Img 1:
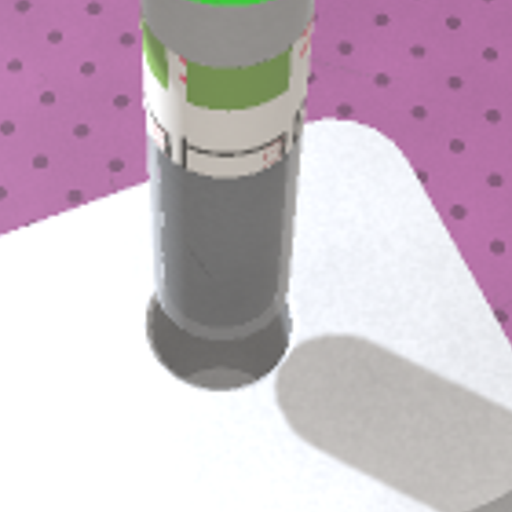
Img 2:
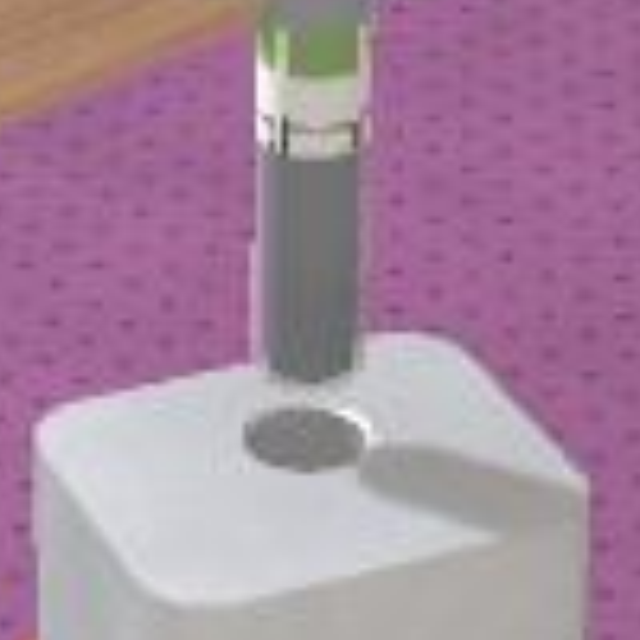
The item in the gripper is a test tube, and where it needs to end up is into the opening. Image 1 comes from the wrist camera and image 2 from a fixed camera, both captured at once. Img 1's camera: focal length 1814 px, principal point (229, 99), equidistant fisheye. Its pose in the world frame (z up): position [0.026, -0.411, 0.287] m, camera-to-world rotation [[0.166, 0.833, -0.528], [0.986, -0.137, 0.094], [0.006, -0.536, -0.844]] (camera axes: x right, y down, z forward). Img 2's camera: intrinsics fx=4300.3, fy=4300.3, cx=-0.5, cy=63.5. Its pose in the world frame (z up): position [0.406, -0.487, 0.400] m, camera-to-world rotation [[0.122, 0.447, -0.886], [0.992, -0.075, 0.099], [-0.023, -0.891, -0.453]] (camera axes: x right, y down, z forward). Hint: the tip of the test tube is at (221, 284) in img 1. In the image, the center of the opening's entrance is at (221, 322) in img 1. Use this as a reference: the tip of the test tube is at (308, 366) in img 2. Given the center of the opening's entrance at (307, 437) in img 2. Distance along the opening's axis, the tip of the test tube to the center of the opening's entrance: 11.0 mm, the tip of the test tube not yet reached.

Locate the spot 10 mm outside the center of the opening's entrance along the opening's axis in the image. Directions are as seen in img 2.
(308, 370)

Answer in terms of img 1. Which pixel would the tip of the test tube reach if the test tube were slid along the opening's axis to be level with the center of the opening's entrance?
(221, 328)

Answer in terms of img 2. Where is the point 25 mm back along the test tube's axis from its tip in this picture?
(311, 193)

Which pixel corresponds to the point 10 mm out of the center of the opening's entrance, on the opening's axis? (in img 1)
(221, 281)

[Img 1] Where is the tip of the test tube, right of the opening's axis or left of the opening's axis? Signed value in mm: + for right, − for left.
0

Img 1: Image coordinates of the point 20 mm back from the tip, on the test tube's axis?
(223, 187)

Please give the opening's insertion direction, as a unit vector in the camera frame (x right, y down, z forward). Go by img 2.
[0.02, 0.89, 0.45]

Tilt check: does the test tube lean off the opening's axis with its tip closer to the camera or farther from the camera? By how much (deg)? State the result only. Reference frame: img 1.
1° closer

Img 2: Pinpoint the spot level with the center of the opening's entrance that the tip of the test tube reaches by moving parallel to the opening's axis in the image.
(307, 440)

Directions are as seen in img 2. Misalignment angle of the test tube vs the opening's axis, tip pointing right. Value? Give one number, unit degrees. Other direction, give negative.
0
